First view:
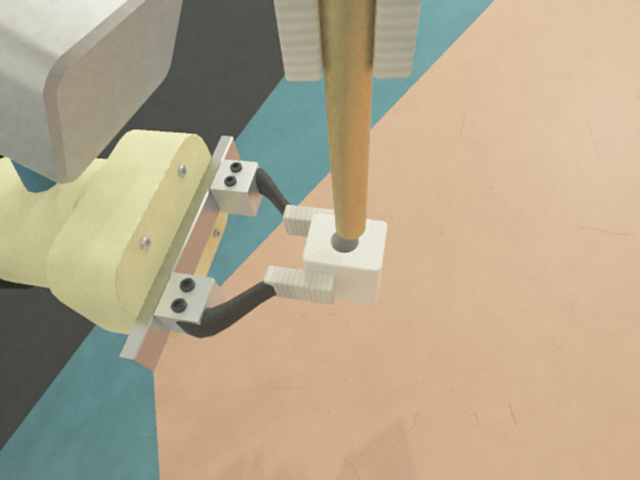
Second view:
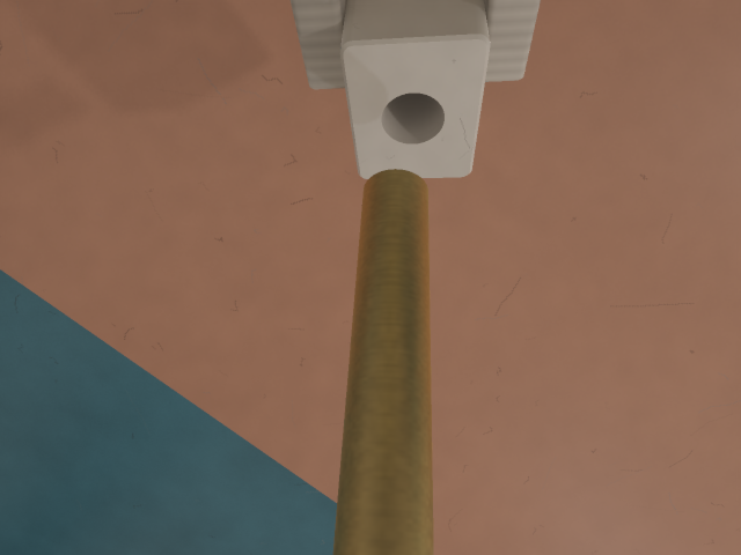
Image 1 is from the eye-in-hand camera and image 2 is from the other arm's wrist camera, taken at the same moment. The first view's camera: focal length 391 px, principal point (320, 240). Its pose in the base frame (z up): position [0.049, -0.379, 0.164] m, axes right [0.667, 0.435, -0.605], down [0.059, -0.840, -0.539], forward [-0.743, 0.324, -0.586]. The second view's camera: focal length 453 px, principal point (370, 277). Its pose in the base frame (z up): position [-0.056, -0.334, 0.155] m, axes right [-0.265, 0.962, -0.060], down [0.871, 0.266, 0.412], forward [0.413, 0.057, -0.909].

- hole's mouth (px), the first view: (344, 240)
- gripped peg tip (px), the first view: (350, 226)
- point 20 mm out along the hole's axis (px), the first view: (343, 207)
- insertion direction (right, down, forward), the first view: [0.07, 0.54, 0.84]
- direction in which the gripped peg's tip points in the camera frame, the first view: [0.07, 0.53, 0.84]
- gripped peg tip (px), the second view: (395, 192)
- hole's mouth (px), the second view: (412, 120)
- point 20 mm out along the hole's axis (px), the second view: (413, 214)
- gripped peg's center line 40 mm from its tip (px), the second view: (386, 467)
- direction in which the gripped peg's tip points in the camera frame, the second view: [0.05, -0.85, 0.52]
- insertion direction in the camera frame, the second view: [0.05, -0.86, 0.51]
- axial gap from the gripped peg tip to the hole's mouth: 13.5 mm
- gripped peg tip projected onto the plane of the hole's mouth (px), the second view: (397, 132)
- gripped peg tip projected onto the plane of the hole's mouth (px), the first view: (350, 248)
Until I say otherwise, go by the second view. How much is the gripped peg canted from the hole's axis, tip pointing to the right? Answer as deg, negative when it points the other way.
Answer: 0
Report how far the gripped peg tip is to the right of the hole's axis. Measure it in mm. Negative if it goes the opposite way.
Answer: -2.6
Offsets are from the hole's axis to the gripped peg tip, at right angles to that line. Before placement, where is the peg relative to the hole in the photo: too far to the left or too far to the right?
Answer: It's too far to the left.
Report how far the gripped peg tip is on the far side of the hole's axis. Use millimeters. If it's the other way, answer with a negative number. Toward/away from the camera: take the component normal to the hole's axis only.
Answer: 2.6
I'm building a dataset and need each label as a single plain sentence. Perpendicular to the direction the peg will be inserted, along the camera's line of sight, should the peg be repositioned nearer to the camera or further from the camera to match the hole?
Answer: It should be repositioned nearer to the camera.
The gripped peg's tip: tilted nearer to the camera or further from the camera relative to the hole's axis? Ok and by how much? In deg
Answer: 0°
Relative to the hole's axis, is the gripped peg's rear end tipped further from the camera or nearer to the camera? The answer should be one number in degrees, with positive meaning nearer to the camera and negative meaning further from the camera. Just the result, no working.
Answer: 0
